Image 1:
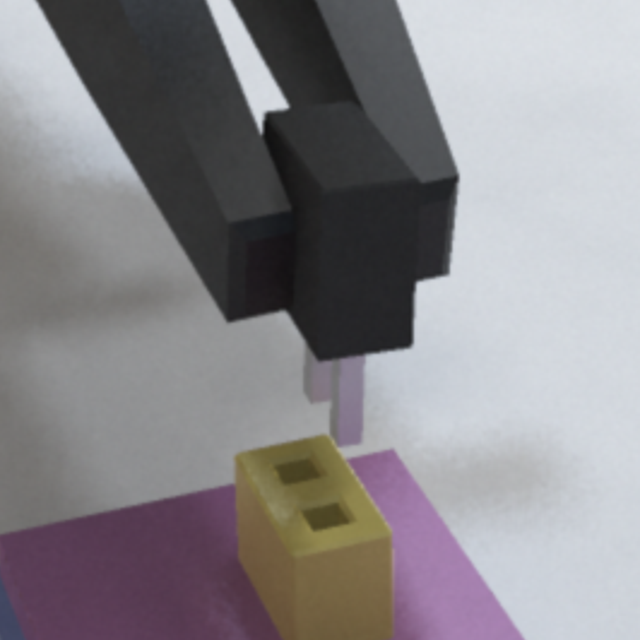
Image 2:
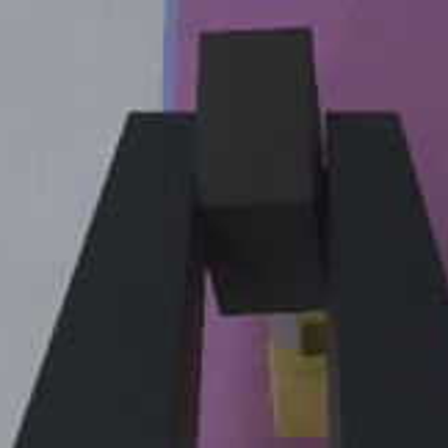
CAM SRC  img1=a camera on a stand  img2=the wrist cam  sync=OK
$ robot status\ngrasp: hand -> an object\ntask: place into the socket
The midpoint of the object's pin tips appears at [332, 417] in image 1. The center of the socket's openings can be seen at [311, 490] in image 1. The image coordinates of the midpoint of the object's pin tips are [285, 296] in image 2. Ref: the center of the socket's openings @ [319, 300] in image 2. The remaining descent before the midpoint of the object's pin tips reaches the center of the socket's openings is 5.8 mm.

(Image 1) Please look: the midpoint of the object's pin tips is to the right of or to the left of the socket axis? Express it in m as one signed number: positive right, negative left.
0.0022
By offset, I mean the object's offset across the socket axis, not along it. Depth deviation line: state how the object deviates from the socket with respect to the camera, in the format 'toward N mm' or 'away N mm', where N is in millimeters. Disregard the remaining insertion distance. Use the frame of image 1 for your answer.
away 3.6 mm
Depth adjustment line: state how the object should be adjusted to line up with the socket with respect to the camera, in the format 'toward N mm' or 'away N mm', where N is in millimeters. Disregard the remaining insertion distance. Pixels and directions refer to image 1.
toward 3.6 mm
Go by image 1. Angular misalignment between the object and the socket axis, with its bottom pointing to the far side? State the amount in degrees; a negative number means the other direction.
-1
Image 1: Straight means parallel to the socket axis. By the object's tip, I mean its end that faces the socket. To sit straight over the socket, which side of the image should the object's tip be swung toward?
Right
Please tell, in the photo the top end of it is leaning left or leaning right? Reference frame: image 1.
right
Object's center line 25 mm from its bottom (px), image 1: [338, 179]
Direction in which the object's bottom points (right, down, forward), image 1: [-0.03, 0.87, 0.50]
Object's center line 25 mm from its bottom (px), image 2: [258, 138]
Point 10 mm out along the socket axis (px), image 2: [317, 247]
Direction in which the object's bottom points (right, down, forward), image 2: [0.06, 0.51, 0.86]
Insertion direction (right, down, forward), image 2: [0.02, 0.52, 0.86]
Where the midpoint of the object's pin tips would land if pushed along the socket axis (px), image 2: [287, 326]
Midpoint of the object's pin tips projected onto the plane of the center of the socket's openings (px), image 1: [333, 467]
